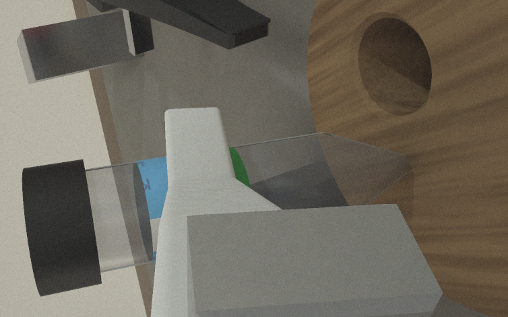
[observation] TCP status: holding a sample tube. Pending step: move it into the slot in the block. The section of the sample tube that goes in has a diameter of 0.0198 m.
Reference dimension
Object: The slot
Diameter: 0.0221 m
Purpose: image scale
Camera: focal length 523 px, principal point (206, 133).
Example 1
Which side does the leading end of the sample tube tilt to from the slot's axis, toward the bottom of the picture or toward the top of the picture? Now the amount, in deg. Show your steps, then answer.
Leading end at (401, 164)
50 mm back along its center line: (184, 203)
If it were straight, that would be at (199, 240)
The difference has a component of 37.8 px toward the top of the picture
At about 5.2 px/mm, that's 37.8 / 5.2 = 7.3 mm
Its back end leans asin(7.3 / 50) = 8° that way, so its leading end points toward the bottom of the picture
Answer: Down, 8°
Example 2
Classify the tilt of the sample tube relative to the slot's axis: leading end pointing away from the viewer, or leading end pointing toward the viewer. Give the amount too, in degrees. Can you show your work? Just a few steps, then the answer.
If it were straight, the sample tube would be seen about 51° from end-on
It's seen about 56° from end-on
Its back end leans 56 - 51 = 5° away from the viewer, so its leading end points toward the viewer
Answer: Toward, 5°
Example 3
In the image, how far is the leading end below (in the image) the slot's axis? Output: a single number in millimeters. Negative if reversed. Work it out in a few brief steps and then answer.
Leading end at (401, 164), slot at (387, 69)
Gap along the axis ≈ 2.1 mm
Pushed straight in, it lands at (408, 161)
Its miss has a component of 94.9 px toward the bottom of the picture
Scale that way ≈ 4.5 px/mm
Offset = 94.9 / 4.5 = 21.1 mm
Answer: 21.1
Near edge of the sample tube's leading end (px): (408, 163)
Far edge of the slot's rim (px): (357, 82)
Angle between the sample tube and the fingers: 79°
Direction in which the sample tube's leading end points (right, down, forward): [0.96, -0.14, 0.25]
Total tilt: 10°
